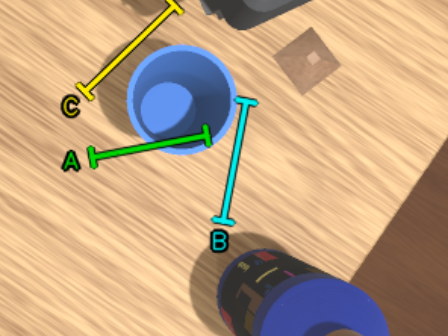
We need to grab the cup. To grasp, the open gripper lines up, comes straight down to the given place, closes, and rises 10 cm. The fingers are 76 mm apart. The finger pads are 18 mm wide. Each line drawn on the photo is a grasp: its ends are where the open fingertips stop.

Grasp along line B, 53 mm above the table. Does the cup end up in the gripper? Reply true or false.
false
